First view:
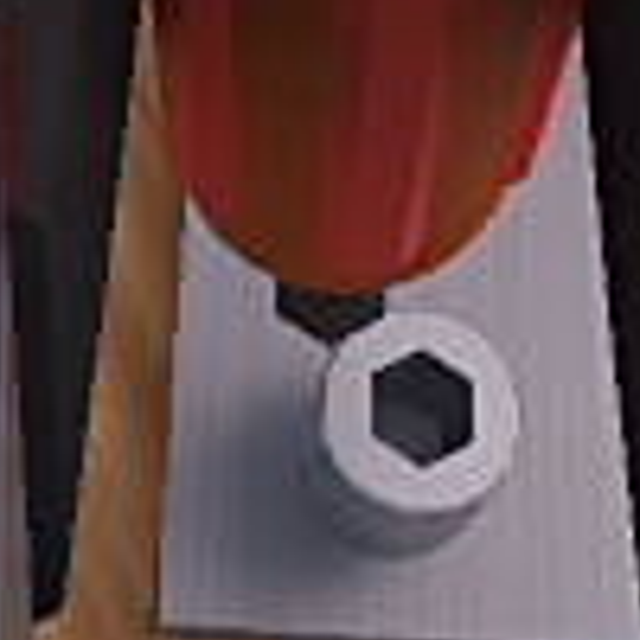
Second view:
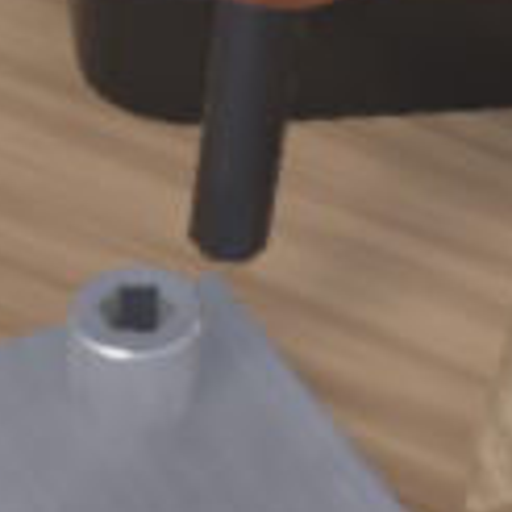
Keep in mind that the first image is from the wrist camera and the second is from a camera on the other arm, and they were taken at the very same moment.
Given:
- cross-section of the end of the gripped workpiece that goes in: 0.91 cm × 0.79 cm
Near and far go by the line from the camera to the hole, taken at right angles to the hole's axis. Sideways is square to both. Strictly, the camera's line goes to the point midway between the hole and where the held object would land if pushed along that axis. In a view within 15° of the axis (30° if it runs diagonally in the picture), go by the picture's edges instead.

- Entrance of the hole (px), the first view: (422, 407)
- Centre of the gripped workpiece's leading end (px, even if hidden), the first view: (330, 287)
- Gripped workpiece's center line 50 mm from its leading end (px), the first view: (354, 27)
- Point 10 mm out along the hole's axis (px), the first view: (452, 363)
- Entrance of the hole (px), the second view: (135, 308)
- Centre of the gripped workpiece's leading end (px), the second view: (226, 246)
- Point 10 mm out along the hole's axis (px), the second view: (134, 242)
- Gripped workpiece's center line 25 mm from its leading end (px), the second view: (256, 43)
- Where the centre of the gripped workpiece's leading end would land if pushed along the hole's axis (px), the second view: (224, 310)
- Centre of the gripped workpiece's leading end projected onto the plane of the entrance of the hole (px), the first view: (307, 333)

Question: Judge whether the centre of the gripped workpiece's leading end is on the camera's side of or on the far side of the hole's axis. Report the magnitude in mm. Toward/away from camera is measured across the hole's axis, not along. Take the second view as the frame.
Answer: 0 mm

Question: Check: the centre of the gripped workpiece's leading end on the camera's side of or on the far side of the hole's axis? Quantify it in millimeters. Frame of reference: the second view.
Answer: 0 mm

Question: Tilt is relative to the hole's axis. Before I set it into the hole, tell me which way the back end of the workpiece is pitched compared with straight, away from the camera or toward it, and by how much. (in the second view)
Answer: Away from the camera by 9°

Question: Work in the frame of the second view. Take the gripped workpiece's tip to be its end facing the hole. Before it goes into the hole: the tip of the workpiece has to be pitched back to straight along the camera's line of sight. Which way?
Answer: Away from the lens

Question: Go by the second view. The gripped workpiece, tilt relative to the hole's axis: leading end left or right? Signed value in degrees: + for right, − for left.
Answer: -6

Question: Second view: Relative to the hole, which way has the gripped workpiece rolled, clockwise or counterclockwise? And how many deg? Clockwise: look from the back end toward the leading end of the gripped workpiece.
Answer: 0°

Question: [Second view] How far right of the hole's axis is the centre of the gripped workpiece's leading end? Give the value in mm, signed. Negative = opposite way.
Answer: +10

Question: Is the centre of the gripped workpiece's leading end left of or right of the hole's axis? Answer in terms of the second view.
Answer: Right

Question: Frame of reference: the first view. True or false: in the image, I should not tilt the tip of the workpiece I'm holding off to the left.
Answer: False

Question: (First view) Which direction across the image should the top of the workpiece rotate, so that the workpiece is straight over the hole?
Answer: Right

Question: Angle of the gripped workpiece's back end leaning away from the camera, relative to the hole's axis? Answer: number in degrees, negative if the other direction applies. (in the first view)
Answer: -9

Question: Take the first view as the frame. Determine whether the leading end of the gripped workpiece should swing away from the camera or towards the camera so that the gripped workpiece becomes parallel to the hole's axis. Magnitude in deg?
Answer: Towards, 9°
